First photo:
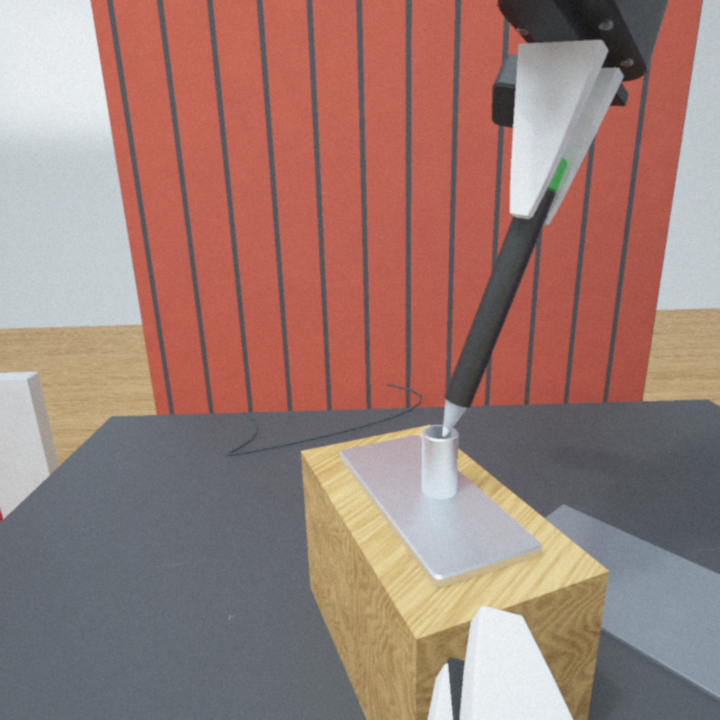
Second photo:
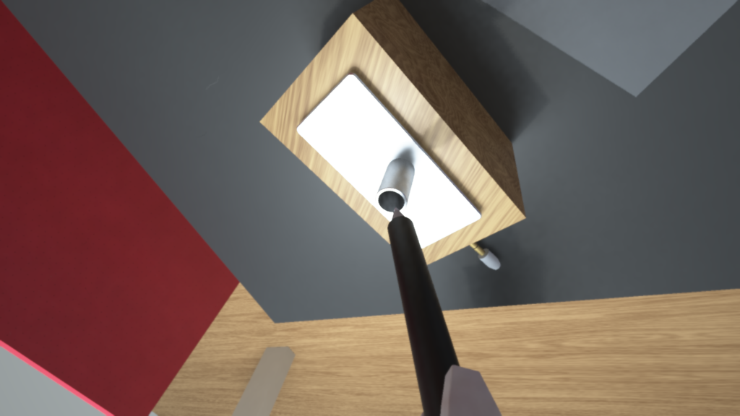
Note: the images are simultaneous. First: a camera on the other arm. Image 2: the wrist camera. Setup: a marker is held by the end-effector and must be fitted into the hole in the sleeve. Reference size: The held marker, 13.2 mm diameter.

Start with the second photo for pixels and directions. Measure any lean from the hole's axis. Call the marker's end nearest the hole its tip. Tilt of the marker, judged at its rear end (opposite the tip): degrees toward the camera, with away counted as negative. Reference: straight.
11.5°
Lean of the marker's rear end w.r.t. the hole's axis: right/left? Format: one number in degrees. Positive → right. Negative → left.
14.9
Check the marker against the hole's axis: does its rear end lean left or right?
right
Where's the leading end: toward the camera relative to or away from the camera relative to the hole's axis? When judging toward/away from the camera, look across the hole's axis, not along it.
away
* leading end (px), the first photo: (443, 435)
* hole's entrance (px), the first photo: (440, 432)
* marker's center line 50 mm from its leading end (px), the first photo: (481, 339)
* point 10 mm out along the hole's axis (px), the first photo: (440, 413)
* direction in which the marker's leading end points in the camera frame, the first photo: [-0.29, 0.91, 0.29]
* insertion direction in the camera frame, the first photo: [0.03, 0.95, 0.31]
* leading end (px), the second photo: (395, 208)
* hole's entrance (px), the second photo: (391, 201)
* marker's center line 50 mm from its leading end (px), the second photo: (411, 268)
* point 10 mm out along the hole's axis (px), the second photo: (387, 213)
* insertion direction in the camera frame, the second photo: [0.23, -0.59, 0.77]
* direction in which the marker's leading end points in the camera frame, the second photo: [-0.06, -0.49, 0.87]
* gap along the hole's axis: 0.4 mm
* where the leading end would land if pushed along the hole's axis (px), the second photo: (395, 208)
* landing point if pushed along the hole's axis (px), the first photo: (443, 436)
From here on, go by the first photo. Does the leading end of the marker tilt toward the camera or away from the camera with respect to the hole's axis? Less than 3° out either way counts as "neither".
toward
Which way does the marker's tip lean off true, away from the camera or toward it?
Toward
